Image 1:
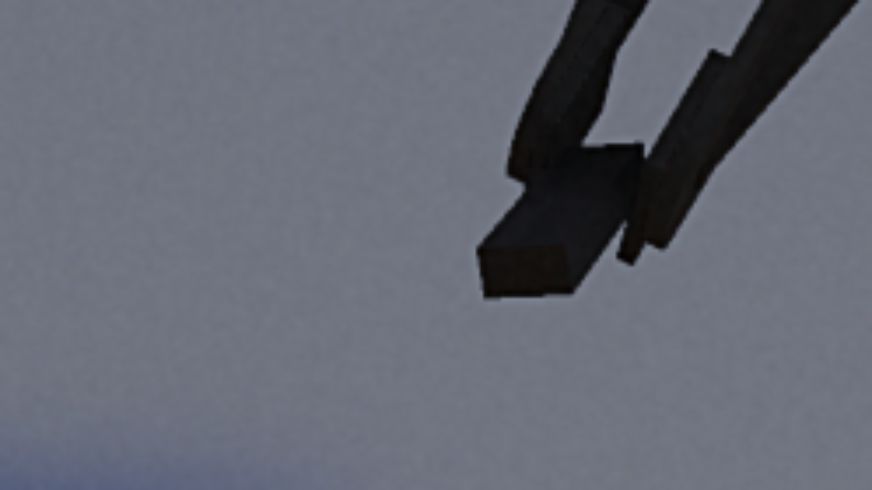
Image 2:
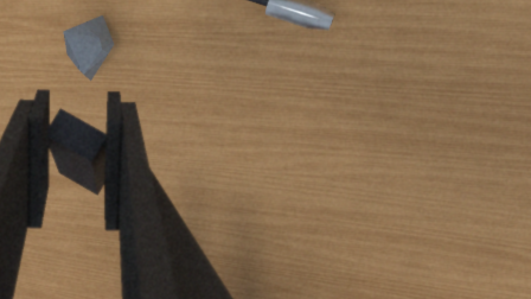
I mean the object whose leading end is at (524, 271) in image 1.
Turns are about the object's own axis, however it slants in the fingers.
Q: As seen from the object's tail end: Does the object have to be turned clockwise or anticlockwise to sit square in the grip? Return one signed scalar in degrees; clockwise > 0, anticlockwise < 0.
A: -29
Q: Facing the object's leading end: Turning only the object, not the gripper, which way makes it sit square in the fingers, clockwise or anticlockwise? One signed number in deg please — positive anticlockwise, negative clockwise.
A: -29
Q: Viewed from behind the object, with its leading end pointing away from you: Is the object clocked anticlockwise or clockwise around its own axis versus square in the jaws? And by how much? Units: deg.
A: clockwise, 29°
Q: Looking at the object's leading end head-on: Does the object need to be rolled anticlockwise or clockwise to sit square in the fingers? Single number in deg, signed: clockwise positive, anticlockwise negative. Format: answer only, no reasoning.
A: +29
